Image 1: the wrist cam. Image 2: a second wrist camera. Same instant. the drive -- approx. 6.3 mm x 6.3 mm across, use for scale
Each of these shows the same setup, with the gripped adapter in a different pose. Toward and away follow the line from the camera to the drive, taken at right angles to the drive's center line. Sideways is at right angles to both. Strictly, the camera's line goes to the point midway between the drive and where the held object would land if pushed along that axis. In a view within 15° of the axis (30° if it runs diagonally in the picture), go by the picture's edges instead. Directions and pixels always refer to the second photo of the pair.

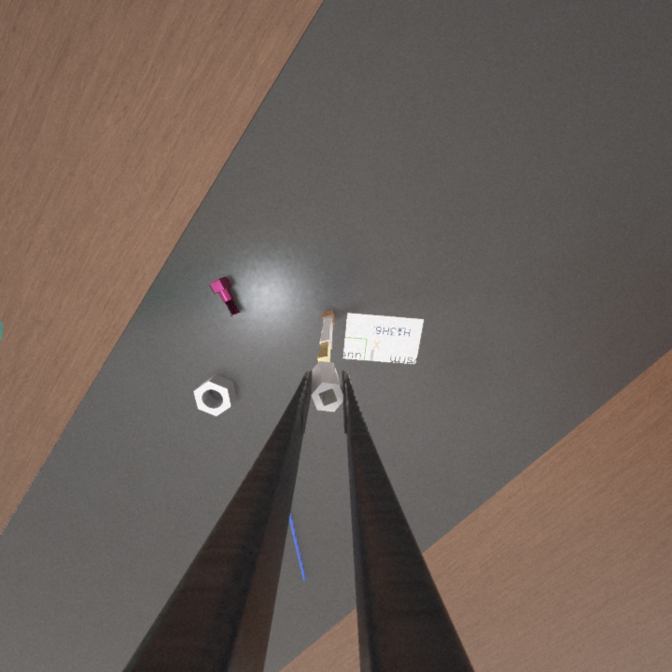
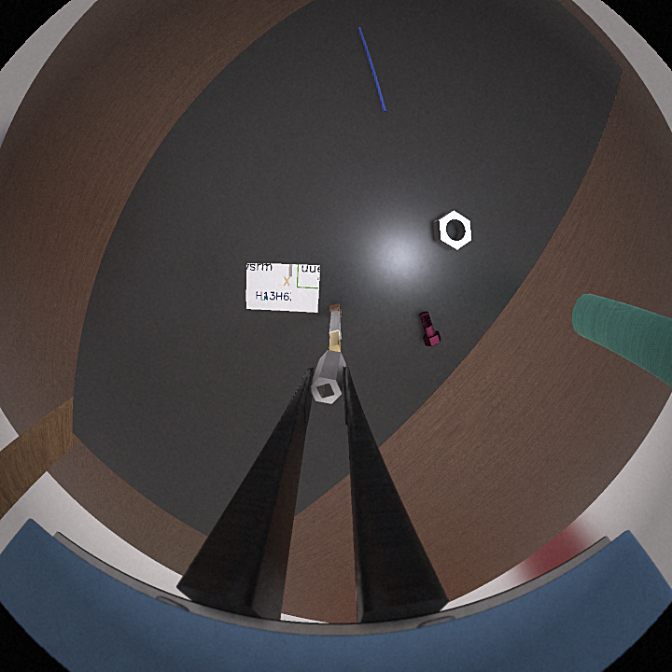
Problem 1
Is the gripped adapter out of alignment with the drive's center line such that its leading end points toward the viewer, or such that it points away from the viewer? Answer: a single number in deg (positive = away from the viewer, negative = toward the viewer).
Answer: -4

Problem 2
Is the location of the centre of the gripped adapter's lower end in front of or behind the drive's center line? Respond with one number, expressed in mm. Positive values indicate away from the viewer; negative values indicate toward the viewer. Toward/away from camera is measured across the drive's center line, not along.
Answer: 0

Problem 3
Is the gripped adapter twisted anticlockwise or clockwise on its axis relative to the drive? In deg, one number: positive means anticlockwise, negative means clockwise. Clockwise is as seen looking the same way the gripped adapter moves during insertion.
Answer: 7

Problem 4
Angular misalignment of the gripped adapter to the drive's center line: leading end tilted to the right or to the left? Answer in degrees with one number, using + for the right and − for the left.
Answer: 5

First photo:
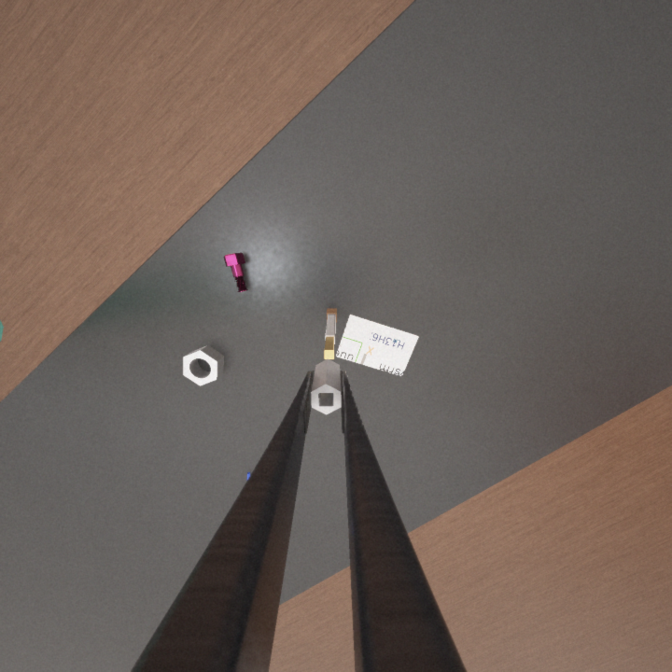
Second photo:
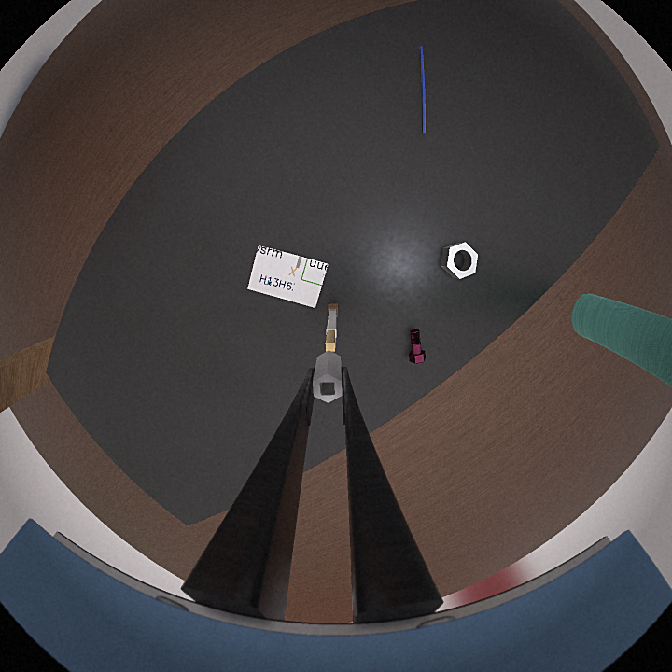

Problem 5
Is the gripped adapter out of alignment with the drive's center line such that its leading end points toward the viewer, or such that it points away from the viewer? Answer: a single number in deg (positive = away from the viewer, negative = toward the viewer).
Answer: 0

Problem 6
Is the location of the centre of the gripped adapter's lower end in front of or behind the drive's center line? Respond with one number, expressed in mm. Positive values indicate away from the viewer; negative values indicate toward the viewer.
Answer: 0

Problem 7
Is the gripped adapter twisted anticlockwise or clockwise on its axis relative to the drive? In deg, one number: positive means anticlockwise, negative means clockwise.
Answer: 0

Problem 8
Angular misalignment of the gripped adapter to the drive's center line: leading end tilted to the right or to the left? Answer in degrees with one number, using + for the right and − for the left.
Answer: 0

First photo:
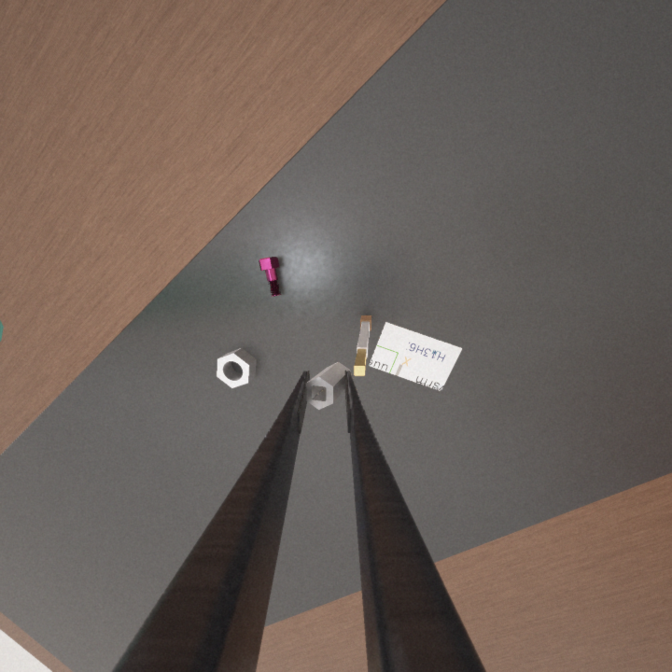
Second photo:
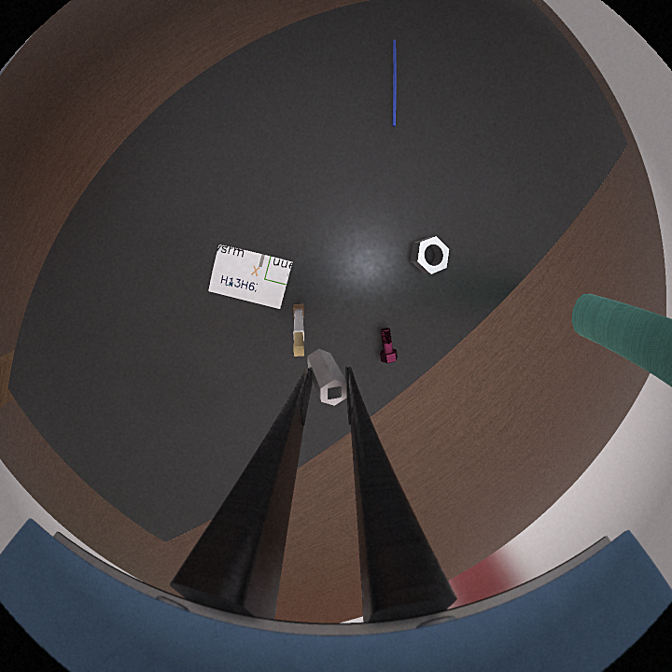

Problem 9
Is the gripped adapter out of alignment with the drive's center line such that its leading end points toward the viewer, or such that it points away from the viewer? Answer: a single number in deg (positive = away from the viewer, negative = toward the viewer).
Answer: -9

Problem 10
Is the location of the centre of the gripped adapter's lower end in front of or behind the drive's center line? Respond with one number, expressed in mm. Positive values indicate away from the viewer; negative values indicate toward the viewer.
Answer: 2

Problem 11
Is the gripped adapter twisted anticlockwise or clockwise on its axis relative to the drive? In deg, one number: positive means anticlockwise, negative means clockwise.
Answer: 0

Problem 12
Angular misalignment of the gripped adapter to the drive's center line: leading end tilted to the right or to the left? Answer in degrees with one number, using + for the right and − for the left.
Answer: -8

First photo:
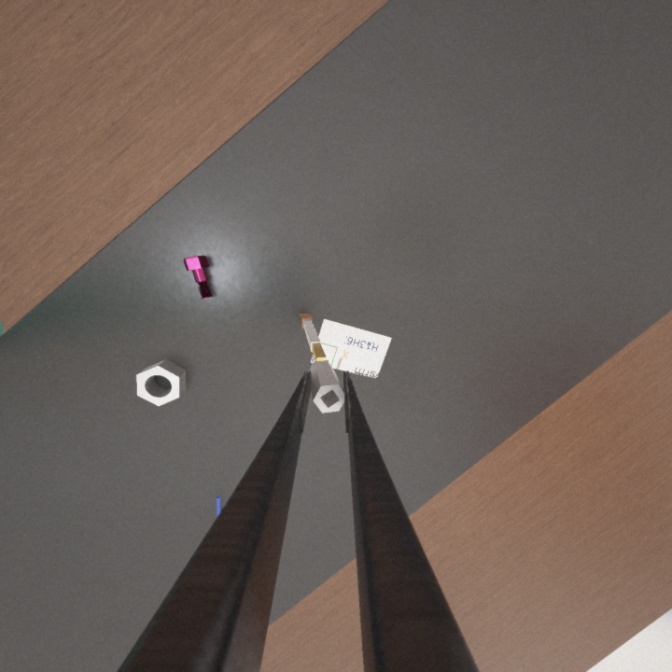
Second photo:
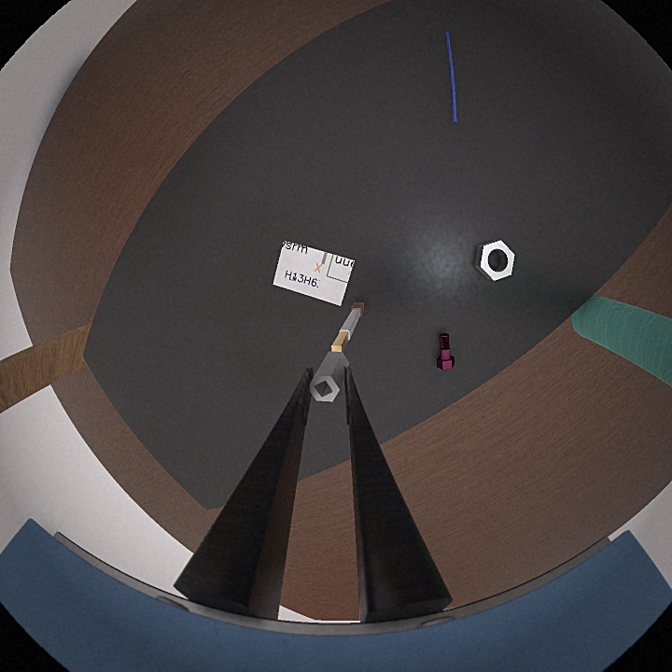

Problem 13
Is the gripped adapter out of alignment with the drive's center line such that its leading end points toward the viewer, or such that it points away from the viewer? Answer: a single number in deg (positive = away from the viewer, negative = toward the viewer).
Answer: 0

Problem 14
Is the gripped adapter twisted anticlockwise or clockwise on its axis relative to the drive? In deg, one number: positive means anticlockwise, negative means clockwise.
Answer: 31

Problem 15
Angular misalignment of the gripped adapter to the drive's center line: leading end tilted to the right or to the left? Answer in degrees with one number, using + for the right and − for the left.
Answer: 0

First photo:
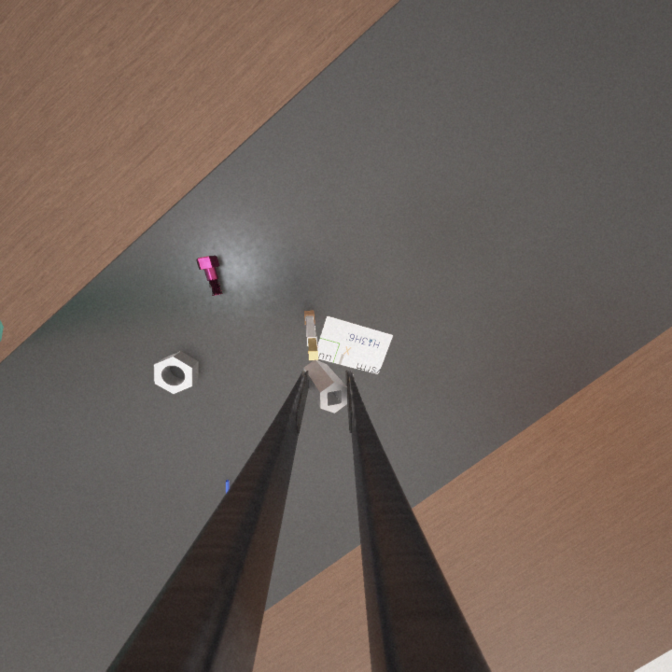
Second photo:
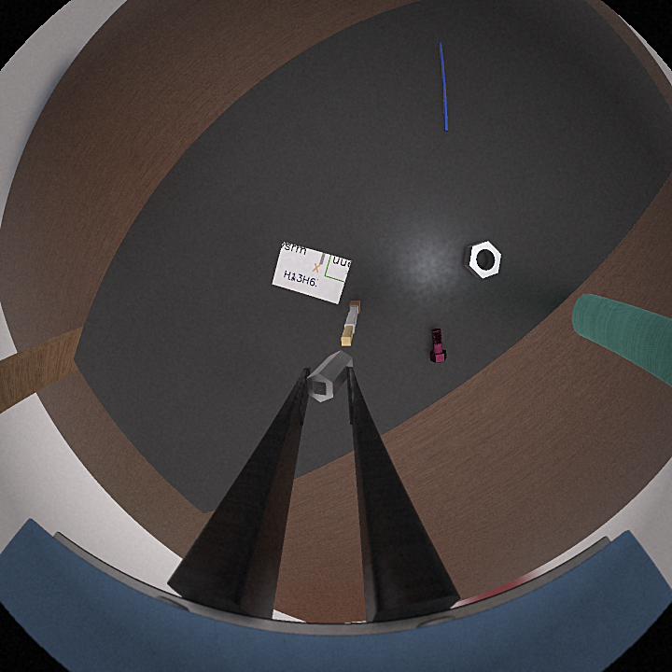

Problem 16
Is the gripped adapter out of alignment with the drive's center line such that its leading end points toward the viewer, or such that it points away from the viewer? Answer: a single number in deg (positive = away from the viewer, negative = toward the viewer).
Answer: -4

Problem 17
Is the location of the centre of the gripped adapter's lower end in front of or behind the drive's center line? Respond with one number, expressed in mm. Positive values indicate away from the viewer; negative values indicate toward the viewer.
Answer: 2

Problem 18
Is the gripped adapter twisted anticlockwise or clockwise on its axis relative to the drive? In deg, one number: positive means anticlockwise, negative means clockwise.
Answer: 0

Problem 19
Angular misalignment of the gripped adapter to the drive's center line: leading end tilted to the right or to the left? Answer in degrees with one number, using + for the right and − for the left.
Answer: 12

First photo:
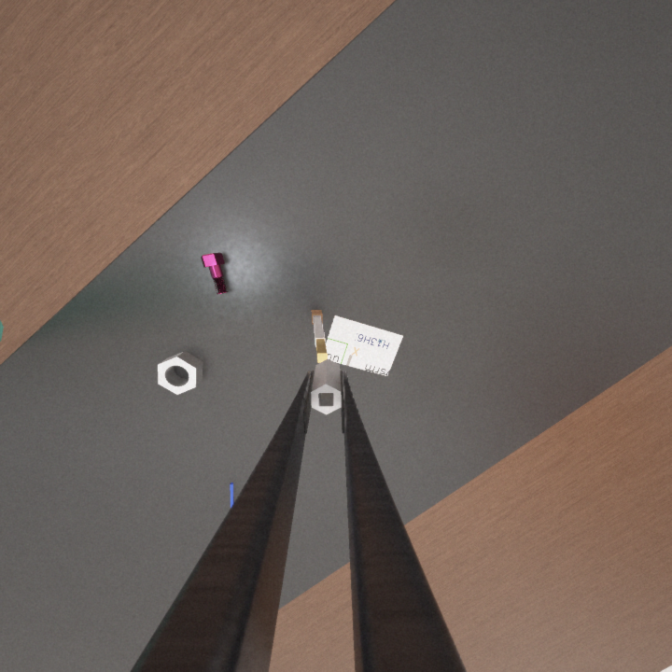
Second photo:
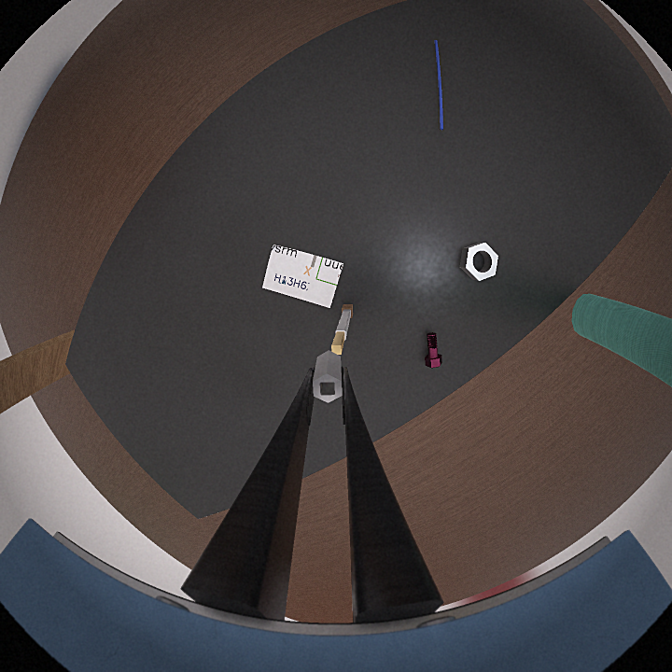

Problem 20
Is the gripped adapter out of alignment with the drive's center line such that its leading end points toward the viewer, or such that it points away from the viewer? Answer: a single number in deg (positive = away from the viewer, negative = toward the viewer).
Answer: 2

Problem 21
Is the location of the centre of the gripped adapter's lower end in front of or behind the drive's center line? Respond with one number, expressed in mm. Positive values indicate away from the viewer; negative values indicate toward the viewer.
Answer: 1

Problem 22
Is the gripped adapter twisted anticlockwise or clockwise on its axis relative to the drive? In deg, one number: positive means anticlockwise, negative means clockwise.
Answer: 0

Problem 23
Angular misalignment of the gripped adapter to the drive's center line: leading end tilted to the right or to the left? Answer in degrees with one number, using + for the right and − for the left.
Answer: -5
